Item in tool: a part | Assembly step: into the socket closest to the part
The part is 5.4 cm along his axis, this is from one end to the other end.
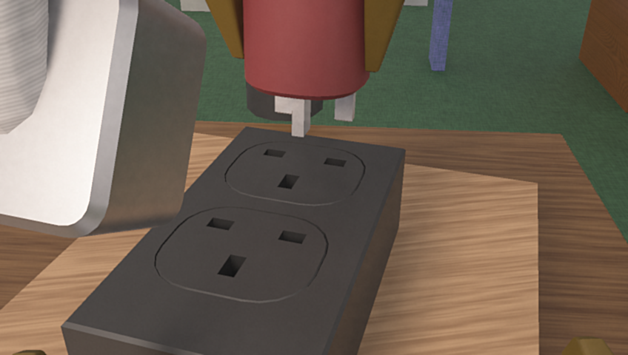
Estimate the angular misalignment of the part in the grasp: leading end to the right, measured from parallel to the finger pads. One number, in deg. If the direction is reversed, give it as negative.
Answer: -0.3
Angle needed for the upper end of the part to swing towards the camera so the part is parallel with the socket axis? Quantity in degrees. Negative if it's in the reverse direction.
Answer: +3.3
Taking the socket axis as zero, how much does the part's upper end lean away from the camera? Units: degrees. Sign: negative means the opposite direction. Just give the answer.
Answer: +3.3
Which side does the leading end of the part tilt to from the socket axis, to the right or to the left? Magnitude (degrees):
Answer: Left, 1.3°
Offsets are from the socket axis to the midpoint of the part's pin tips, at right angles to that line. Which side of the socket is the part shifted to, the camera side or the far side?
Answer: The far side, 14.1 mm.
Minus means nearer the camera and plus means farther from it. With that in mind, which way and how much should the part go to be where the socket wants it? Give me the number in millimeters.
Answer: -14.1 mm
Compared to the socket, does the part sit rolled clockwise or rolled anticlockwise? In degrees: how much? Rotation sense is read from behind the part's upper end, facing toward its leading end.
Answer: Anticlockwise, 1.5°
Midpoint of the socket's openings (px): (295, 170)
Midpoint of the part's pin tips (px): (307, 125)
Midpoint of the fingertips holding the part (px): (307, 60)
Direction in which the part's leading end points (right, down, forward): [-0.03, 0.89, 0.45]
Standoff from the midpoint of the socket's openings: 10.1 mm
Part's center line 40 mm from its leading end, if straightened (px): (307, 9)
